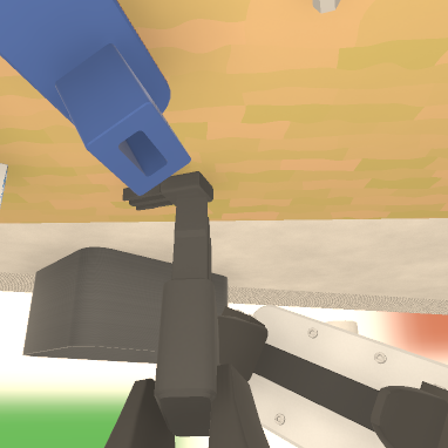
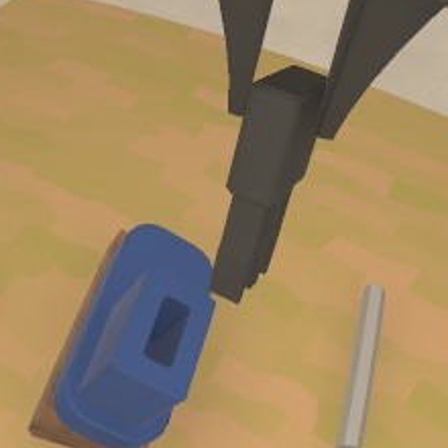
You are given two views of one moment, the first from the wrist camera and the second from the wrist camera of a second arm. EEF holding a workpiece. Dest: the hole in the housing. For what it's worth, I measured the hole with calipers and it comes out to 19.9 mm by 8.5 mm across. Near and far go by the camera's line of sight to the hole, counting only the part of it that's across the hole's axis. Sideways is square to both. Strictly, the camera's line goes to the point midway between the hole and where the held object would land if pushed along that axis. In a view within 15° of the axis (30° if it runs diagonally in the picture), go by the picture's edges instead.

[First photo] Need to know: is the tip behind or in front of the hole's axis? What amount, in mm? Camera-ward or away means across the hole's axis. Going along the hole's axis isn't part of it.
3.0 mm in front
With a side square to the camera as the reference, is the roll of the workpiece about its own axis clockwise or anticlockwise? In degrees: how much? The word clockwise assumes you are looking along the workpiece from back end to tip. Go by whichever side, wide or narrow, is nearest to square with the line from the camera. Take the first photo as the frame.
6° anticlockwise
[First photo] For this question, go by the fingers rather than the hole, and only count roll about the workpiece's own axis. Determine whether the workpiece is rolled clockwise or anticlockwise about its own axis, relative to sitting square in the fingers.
Clockwise
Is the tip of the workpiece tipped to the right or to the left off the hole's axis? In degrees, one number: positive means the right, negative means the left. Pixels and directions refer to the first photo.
+23
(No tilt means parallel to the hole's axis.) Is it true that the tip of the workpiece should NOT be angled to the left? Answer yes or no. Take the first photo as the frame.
no
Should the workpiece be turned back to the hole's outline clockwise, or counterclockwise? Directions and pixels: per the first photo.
counterclockwise
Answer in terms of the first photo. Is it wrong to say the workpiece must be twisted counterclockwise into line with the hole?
No
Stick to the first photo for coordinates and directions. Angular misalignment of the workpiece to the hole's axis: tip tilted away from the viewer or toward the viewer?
Away
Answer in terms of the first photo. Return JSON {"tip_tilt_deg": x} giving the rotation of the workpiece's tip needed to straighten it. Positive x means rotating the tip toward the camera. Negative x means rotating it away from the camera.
{"tip_tilt_deg": 18}
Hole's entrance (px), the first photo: (144, 155)
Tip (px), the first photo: (194, 221)
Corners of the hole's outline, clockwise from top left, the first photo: (116, 146), (140, 128), (168, 162), (147, 177)
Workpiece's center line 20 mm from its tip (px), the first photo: (193, 285)
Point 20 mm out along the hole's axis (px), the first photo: (172, 203)
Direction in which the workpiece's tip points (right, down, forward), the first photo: [0.00, -0.73, 0.68]
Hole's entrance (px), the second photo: (167, 330)
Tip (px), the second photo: (238, 280)
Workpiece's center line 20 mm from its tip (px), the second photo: (260, 206)
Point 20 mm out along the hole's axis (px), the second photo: (203, 300)
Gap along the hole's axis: 30.1 mm
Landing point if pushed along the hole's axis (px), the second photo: (180, 328)
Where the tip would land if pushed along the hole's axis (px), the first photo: (148, 144)
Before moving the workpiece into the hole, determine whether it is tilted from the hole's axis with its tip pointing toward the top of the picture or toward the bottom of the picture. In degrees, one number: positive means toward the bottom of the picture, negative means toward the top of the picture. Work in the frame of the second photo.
+28
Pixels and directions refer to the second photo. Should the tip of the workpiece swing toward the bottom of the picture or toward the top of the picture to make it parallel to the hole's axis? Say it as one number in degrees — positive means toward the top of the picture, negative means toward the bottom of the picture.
+28
